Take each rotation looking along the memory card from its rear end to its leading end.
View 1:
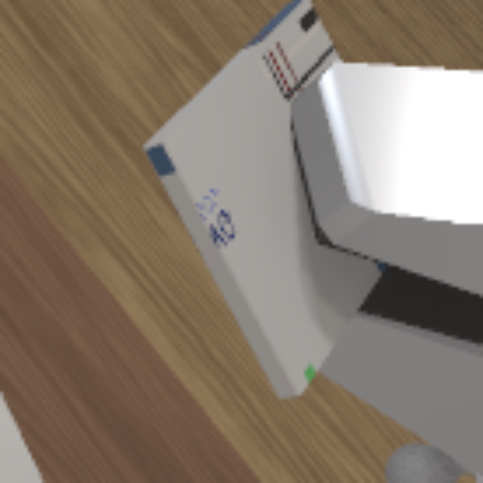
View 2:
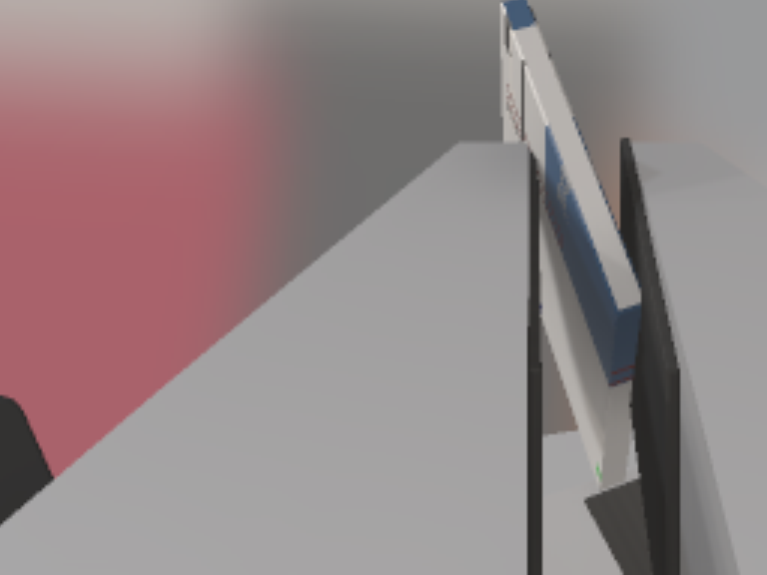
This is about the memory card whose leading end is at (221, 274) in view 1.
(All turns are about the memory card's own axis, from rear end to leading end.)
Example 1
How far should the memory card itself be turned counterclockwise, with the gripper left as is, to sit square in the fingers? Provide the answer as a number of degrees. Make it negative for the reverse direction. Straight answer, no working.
-18
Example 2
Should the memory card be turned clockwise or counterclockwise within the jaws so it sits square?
clockwise
